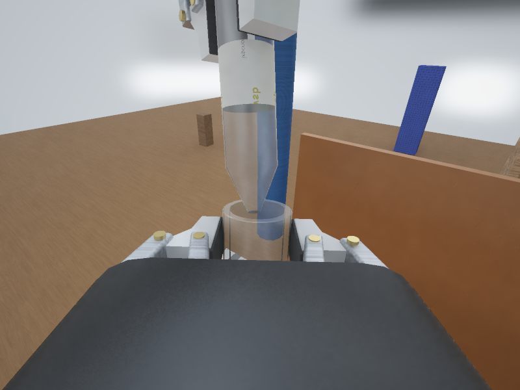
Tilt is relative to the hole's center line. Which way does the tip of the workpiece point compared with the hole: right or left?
Right
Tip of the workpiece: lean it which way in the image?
Left
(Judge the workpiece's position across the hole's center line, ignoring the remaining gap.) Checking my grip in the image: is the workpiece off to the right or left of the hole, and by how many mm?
Left, 2 mm
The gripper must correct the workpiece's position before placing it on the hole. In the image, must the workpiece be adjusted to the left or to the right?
To the right
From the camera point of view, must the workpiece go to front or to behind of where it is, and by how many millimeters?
To behind, 6 mm
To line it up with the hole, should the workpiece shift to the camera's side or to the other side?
the other side
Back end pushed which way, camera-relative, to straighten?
Toward the camera.
